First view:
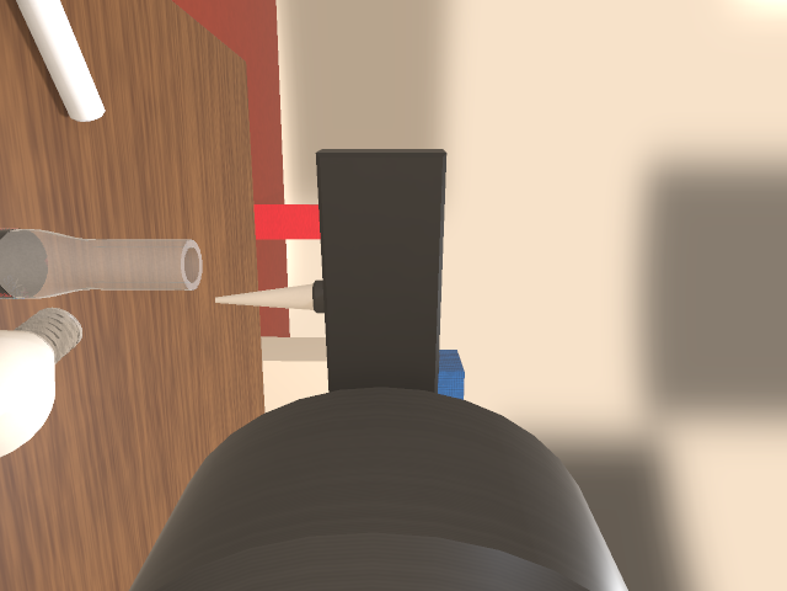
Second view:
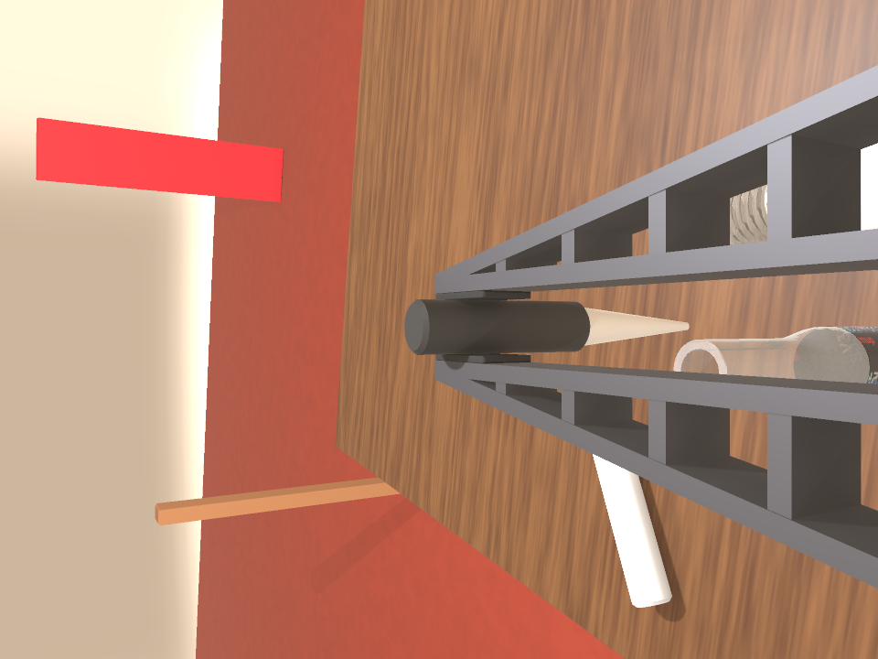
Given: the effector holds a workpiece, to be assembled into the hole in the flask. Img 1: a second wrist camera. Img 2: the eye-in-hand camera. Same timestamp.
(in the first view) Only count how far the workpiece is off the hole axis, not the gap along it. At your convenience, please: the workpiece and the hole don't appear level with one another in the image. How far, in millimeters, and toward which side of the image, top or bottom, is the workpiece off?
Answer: Toward the bottom, 13 mm
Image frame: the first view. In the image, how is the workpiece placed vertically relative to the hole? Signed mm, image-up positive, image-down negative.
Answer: -13 mm
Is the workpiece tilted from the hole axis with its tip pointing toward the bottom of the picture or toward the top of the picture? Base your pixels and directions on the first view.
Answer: Down
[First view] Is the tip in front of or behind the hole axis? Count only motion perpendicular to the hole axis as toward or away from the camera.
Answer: Behind
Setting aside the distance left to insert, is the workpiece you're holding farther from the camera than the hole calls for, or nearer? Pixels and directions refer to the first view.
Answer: Farther
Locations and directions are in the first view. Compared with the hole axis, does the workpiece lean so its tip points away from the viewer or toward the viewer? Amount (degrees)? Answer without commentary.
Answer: Toward, 5°
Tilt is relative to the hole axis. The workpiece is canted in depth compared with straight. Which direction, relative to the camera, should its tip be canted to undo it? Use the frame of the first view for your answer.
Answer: Away from the camera
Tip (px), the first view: (215, 300)
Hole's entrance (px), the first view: (192, 265)
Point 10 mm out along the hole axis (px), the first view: (219, 265)
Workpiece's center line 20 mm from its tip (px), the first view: (271, 298)
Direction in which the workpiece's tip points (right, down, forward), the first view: [-1.00, 0.03, -0.08]
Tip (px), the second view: (686, 326)
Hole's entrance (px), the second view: (699, 372)
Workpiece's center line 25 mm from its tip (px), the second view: (611, 326)
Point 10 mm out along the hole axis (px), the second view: (674, 373)
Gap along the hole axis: 8 mm
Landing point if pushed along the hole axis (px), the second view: (705, 326)
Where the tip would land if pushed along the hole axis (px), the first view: (194, 299)
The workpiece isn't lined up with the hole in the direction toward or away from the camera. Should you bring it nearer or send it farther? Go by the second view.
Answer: Farther
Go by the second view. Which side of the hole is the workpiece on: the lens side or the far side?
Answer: the lens side
